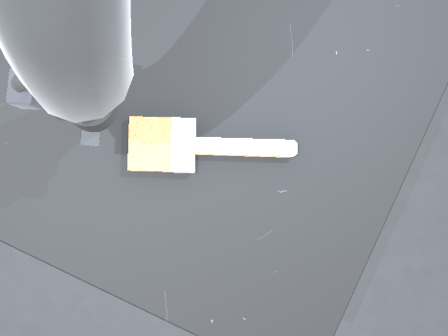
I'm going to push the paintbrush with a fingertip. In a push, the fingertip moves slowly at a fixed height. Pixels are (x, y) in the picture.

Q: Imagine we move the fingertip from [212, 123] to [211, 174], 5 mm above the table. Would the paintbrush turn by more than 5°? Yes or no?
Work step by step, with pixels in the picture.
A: In the picture, it goes mostly down.
The center of mass is at [191, 145].
The push's line passes right of the center of mass.
Pushing down, right of the center of mass, turns it clockwise.
Answer: Yes
